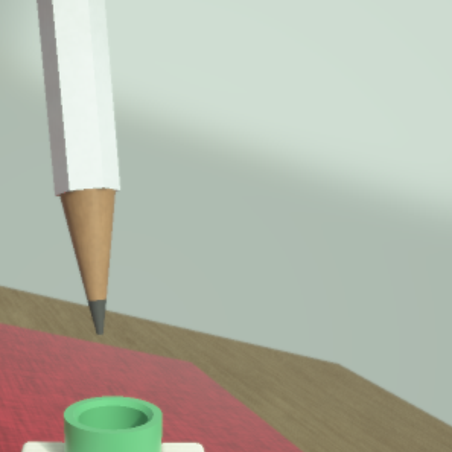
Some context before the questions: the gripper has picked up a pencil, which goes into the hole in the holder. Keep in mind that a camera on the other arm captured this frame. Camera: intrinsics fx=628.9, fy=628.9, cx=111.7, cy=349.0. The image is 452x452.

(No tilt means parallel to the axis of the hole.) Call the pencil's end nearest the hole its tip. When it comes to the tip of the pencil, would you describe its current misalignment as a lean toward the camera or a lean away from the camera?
Toward

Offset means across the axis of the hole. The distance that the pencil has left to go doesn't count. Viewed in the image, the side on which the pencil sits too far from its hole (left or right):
Left

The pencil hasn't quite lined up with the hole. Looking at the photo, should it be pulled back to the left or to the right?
It should be pulled back to the right.

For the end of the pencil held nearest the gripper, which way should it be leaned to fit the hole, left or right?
right

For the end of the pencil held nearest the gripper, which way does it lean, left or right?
left
